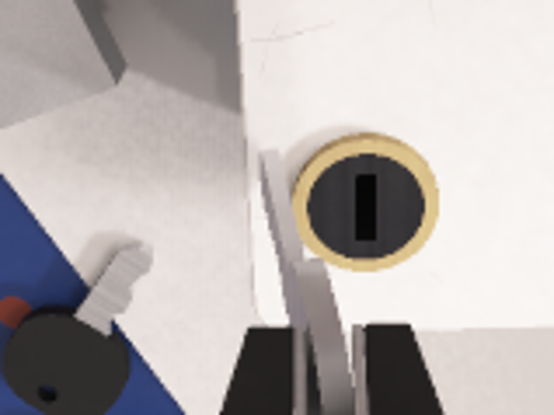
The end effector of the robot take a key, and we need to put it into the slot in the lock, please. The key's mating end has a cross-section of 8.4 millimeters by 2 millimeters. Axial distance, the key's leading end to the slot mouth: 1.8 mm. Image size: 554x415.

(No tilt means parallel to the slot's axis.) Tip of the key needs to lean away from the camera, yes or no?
Yes

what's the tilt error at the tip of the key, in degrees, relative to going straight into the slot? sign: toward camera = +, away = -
+8°

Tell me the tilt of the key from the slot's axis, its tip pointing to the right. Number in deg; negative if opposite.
-8

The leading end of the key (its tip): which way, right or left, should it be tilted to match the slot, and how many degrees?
Right, 8°

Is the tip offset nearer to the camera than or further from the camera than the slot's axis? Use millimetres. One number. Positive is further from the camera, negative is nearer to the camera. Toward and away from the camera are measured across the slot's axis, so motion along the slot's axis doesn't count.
-6.8

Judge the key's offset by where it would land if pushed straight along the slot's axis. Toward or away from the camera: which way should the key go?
Away from the camera

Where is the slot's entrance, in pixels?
(366, 208)

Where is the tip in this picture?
(267, 164)

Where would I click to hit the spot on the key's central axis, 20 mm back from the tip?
(291, 267)

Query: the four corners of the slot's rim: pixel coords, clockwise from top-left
(355, 175), (376, 174), (376, 240), (356, 240)

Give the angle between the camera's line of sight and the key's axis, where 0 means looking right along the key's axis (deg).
34

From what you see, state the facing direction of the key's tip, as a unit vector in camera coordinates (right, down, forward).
[-0.15, -0.70, 0.70]

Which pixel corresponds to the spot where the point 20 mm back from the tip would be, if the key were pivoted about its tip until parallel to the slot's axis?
(264, 247)

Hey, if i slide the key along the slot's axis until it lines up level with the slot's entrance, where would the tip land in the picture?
(267, 158)
